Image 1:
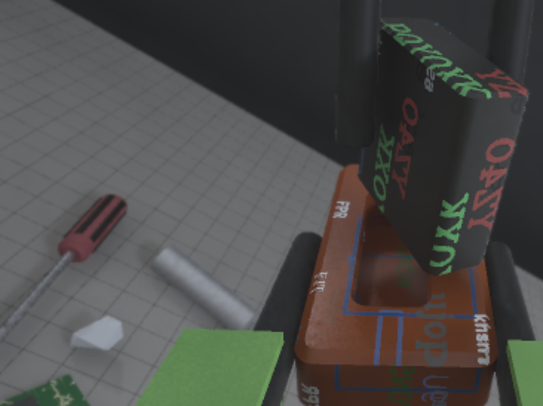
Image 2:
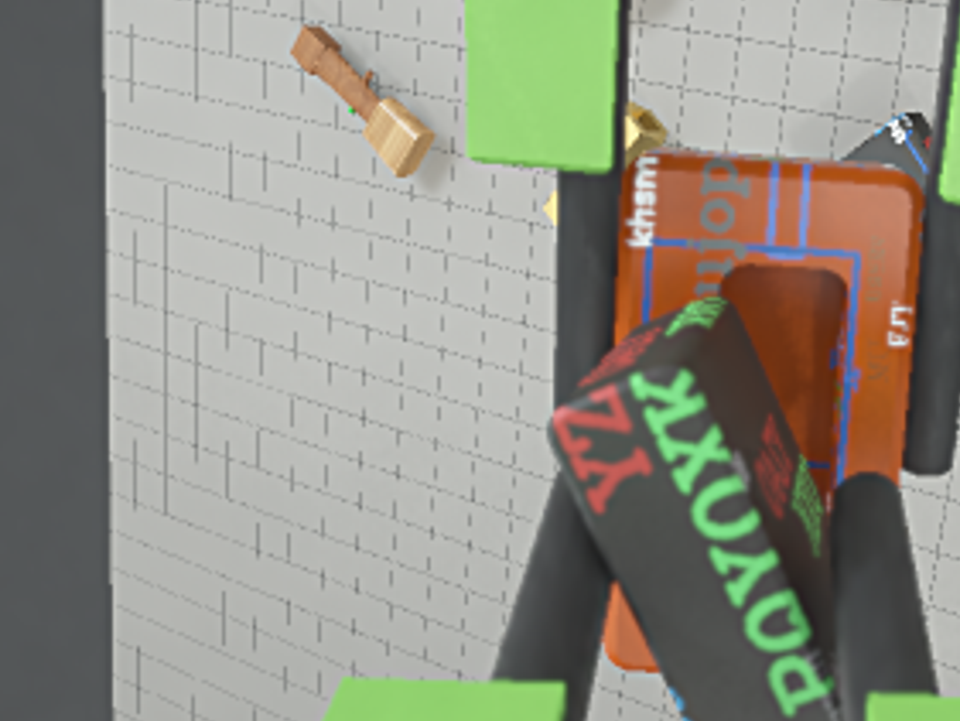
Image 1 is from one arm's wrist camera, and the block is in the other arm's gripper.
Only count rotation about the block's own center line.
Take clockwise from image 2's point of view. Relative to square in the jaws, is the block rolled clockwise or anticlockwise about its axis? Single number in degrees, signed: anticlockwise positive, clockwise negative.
27
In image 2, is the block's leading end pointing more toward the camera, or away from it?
Away
